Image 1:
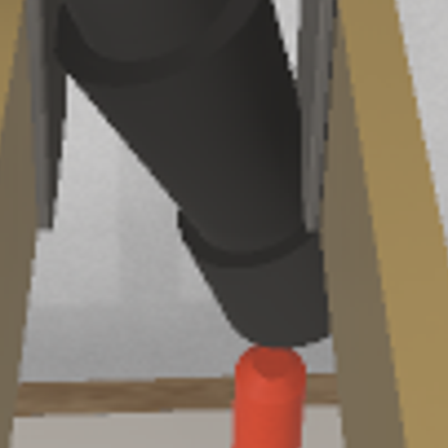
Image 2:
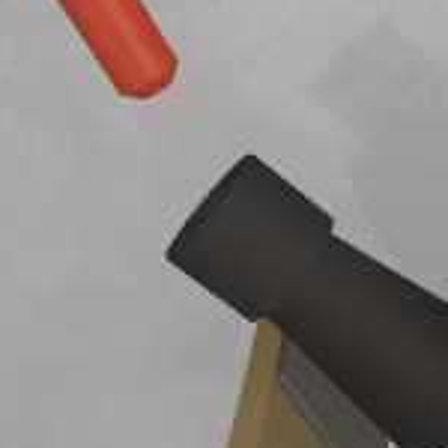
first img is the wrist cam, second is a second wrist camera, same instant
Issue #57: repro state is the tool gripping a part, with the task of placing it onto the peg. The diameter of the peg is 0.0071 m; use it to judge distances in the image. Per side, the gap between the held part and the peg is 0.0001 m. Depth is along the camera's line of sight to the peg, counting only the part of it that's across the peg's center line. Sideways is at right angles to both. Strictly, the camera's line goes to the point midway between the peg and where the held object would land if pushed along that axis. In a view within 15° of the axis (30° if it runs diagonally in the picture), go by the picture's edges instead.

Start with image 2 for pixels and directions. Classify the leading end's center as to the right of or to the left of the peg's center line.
left
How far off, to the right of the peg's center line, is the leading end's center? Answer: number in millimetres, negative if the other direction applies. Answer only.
-2.1
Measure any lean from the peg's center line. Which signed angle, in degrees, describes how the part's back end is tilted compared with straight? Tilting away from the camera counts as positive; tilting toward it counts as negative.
-9°
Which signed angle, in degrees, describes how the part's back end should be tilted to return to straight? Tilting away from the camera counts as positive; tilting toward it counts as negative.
+9°
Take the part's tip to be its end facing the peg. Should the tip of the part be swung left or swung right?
It should be swung right.
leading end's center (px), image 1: x=298, y=279
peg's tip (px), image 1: x=271, y=362
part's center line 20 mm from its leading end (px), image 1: x=226, y=137
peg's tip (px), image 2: x=157, y=90
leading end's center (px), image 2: x=207, y=204
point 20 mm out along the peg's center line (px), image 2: x=253, y=240
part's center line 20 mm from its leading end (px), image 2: x=345, y=310
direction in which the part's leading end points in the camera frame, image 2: [-0.73, -0.62, -0.27]
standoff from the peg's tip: 13.5 mm
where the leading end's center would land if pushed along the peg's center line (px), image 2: x=140, y=100
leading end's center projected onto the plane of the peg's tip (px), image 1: x=291, y=370
